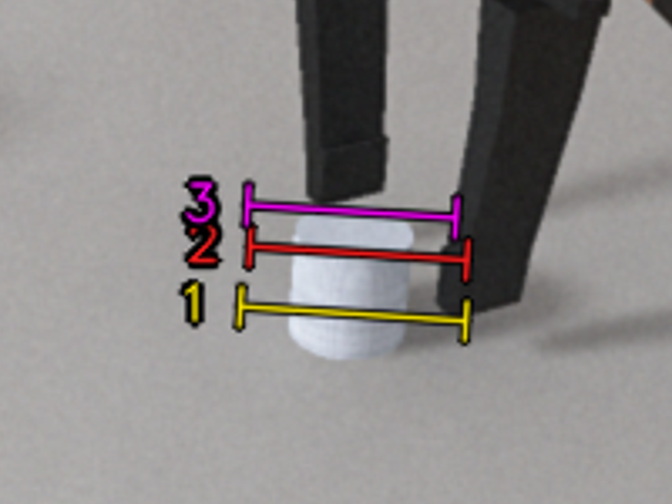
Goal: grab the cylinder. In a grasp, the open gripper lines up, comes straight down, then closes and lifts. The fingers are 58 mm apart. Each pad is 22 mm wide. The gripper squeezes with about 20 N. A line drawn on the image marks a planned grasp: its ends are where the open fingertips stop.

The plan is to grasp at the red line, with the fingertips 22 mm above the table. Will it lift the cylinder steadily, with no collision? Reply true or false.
true
